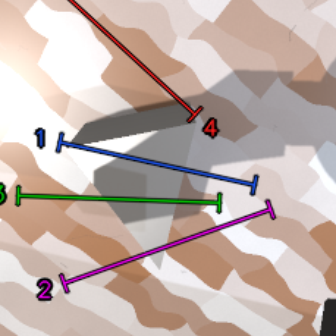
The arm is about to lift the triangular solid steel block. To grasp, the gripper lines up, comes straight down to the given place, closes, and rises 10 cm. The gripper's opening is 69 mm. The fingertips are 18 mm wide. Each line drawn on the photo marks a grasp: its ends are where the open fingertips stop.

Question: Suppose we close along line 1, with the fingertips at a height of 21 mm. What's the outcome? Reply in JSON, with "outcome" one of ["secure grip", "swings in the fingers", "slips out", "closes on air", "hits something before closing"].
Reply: {"outcome": "secure grip"}
